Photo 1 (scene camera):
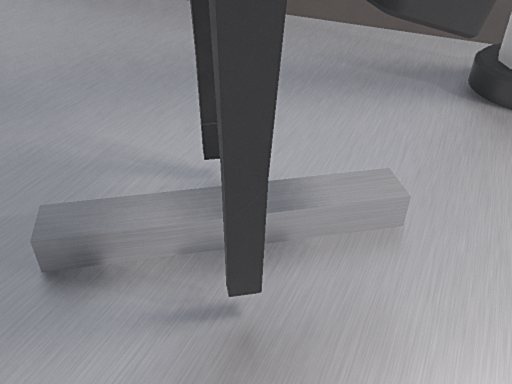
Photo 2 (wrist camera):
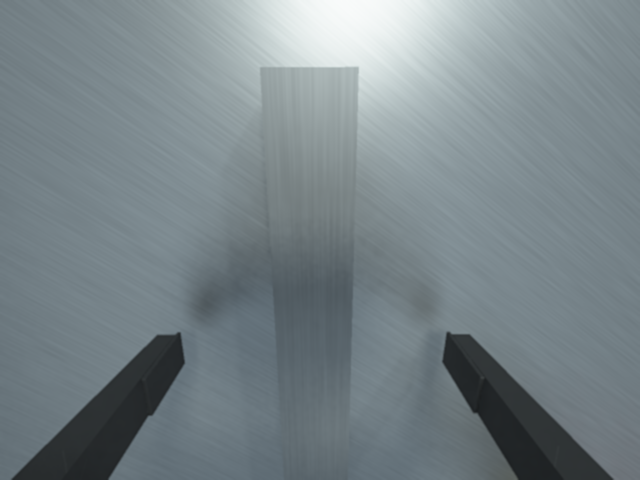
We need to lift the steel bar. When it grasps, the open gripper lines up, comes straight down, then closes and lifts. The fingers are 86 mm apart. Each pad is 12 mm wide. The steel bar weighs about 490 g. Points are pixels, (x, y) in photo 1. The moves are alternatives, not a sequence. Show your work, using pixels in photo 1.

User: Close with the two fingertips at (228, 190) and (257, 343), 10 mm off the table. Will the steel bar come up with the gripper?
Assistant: Way in: clear.
The fingers overlap it by 7 mm from their tips.
Width at the pads: 22 mm
Once gripped, the pads press on it head-on.
Weight: about 490 g
Center of mass: (229, 216), 2 mm horizontally from the middle of where it's gripped
The pads can hold that.
Answer: Yes.

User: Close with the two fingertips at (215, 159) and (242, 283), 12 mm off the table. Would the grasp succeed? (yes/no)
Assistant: Way in: clear.
The fingers overlap it by 6 mm from their tips.
Width at the pads: 22 mm
Once gripped, the pads press on it head-on.
Weight: about 490 g
Center of mass: (229, 216), 1 mm horizontally from the middle of where it's gripped
The pads can hold that.
Answer: yes

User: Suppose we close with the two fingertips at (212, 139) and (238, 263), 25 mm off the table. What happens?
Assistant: Way in: clear.
Between the pads: nothing. They close 8 mm short of it.
Answer: The fingers miss it, and close on air.
